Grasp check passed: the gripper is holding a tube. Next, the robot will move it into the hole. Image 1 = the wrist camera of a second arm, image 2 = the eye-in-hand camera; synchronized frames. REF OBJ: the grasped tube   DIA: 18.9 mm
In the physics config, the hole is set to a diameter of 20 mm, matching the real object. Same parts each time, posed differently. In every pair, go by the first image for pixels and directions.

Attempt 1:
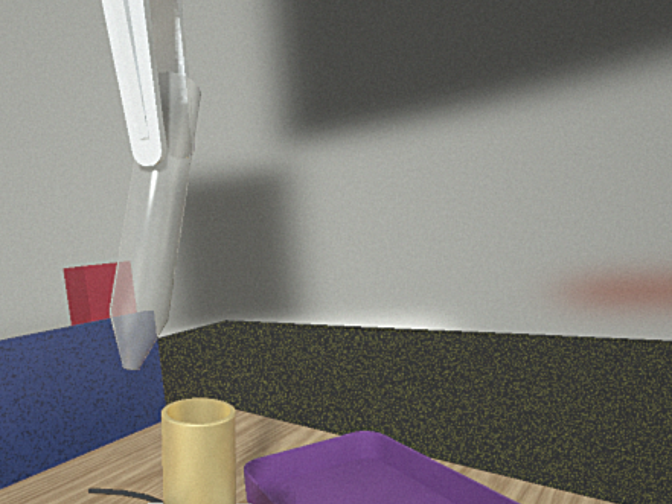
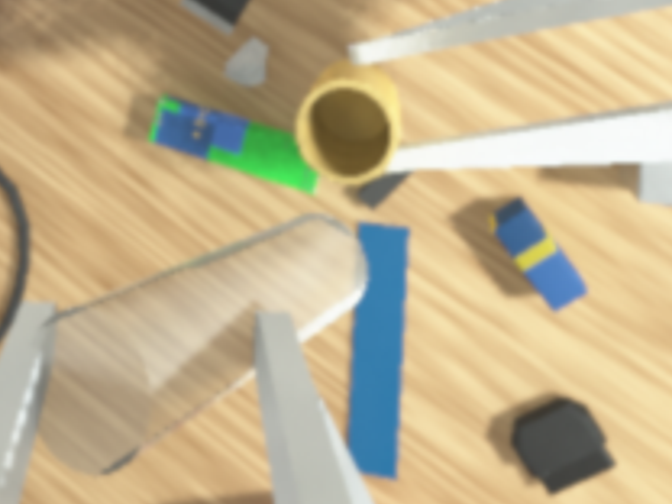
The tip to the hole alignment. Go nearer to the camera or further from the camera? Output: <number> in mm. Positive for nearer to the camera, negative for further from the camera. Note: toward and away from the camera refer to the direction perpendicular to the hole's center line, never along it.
6.0
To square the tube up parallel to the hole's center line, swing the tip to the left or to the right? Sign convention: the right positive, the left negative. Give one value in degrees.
10
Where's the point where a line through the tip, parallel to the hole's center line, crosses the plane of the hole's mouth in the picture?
(132, 406)
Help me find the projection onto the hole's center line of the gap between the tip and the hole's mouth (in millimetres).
12.3

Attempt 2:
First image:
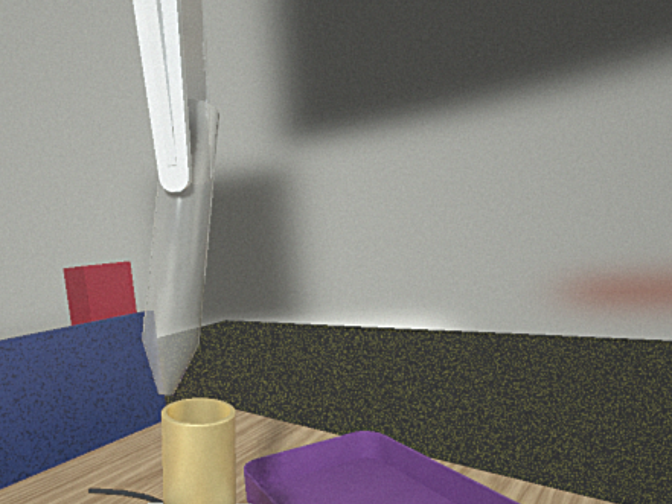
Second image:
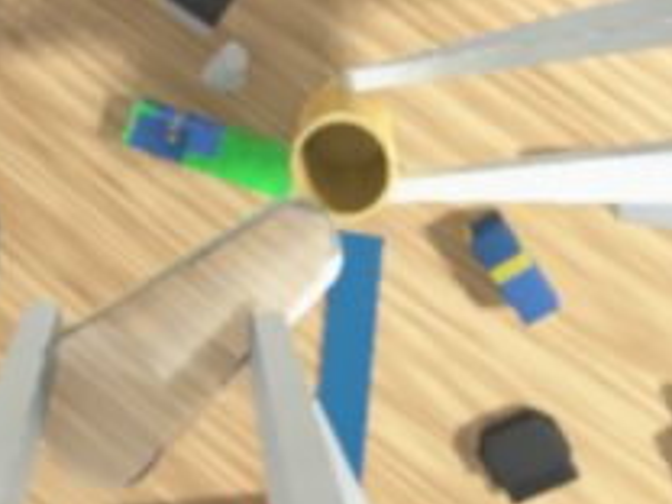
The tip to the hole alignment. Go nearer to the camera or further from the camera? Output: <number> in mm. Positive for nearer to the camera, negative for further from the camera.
7.9
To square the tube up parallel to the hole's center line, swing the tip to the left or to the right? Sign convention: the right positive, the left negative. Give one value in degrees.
6
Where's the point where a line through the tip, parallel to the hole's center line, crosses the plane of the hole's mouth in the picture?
(166, 402)
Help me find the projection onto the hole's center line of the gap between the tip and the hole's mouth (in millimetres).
2.9

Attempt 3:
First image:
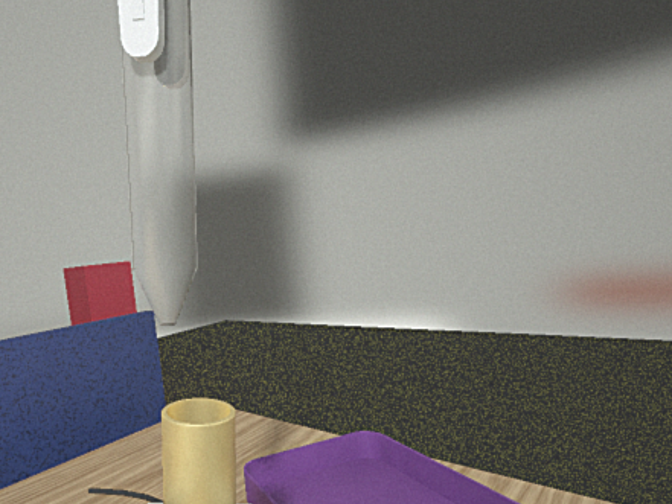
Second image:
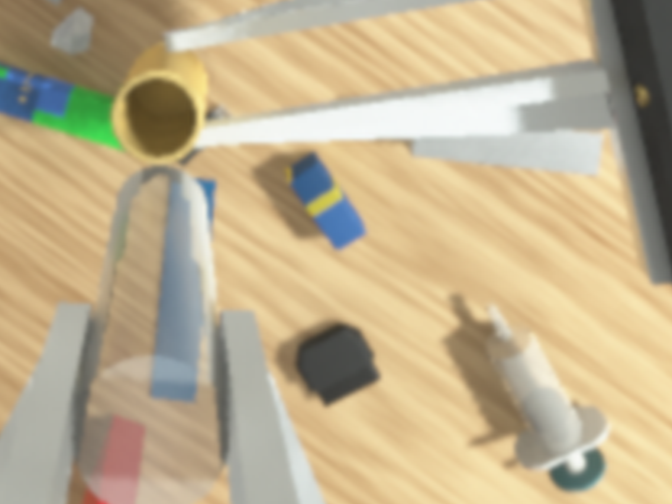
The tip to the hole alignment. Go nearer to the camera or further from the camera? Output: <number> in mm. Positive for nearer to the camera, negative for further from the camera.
-0.7
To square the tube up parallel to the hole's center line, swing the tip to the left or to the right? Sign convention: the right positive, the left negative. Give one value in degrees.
-1
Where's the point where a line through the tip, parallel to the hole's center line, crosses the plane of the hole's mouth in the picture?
(169, 412)
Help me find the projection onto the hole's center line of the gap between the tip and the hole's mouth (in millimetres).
27.5

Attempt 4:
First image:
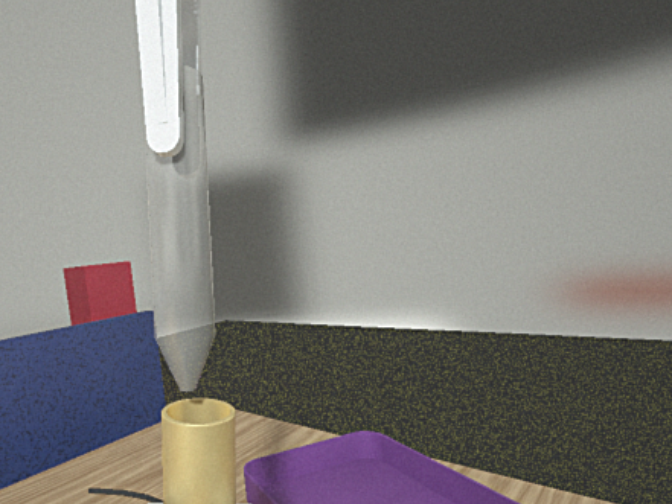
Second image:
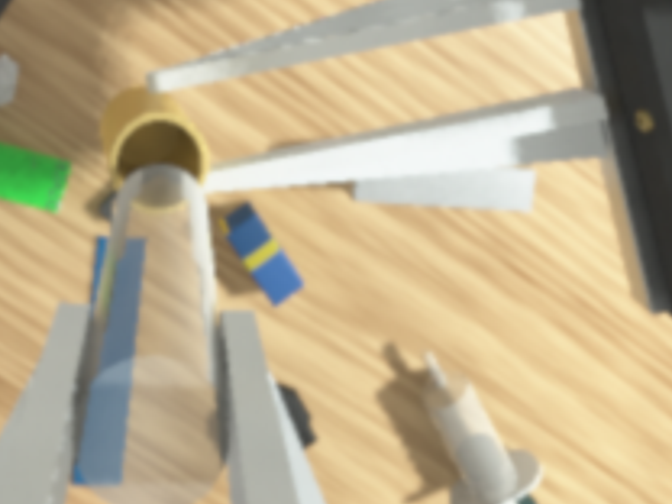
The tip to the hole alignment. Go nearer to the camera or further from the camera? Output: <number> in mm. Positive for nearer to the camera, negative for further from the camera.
0.9
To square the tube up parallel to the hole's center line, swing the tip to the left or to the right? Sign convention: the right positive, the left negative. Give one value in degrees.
-2
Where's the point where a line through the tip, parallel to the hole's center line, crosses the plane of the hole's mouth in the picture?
(188, 409)
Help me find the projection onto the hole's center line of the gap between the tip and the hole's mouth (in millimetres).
6.3
